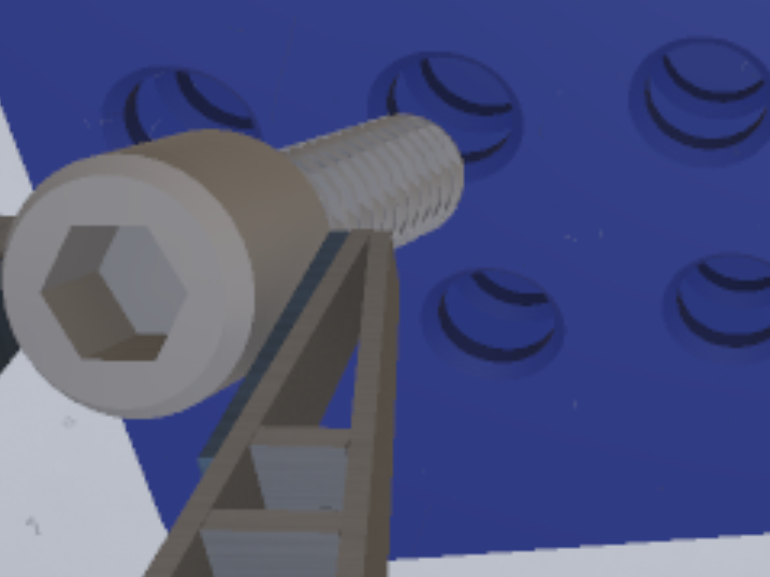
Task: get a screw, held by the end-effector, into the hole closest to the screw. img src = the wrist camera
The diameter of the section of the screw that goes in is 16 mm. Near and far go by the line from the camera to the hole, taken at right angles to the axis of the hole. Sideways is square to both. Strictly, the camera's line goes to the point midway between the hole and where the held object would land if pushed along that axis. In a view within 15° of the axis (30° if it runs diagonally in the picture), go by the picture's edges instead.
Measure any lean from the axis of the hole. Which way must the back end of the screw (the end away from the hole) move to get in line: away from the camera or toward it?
Away from the camera
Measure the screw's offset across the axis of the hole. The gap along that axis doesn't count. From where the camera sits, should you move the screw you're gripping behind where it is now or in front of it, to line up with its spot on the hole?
Behind
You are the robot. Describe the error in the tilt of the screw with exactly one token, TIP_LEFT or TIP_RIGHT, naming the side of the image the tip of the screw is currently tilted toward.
TIP_RIGHT
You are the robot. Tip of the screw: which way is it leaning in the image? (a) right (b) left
a
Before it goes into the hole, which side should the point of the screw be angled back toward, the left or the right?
It should be angled back toward the left.
